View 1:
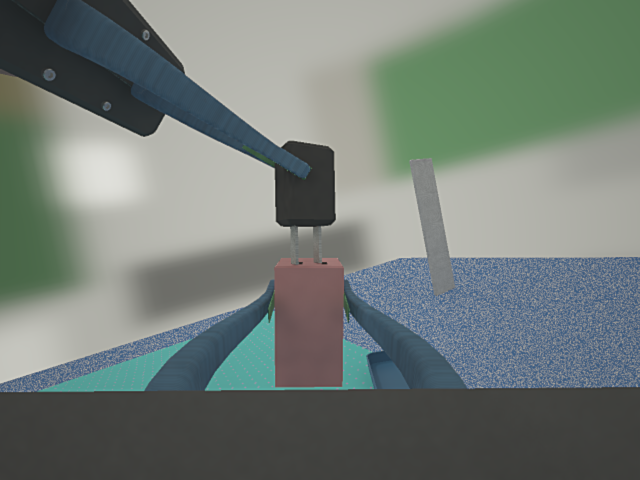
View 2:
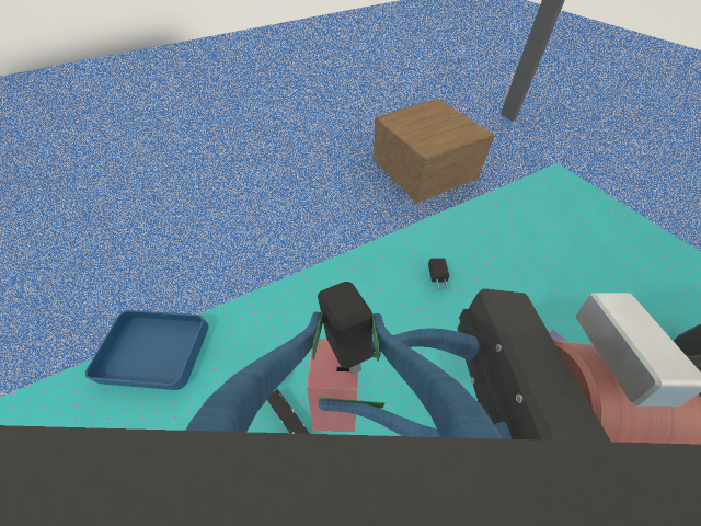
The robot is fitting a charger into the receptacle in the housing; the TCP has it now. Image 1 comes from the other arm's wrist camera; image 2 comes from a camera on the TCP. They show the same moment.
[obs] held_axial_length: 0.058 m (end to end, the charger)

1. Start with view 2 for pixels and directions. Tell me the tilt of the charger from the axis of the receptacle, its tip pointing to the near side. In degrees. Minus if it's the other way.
-1
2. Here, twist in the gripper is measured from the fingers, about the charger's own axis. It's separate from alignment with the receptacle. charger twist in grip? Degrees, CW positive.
-26°
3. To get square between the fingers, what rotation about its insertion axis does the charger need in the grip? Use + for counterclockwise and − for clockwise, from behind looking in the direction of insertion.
-26°
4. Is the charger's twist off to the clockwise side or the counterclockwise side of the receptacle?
counterclockwise
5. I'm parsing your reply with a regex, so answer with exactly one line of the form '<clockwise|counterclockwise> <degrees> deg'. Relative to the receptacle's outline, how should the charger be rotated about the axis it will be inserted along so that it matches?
clockwise 26 deg
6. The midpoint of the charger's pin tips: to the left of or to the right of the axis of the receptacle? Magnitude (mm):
5 mm right
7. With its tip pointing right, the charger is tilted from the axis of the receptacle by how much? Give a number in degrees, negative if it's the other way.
+5
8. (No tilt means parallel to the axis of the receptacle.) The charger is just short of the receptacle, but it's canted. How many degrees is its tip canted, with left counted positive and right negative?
-5°
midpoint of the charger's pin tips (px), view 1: (306, 263)
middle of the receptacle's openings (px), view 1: (312, 263)
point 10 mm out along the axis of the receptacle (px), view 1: (312, 244)
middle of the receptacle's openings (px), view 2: (343, 359)
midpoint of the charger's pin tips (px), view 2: (351, 363)
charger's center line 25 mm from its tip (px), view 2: (348, 340)
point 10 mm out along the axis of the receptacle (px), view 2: (343, 350)
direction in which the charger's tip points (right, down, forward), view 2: [0.08, 0.74, 0.66]
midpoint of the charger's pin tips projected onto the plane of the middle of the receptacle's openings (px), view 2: (351, 364)
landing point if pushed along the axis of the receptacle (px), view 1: (306, 264)
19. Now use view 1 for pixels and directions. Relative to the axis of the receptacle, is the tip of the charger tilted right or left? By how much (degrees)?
1° right
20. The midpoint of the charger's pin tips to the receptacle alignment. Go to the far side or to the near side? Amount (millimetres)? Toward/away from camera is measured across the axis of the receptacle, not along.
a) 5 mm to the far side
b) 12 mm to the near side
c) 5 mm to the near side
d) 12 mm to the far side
a
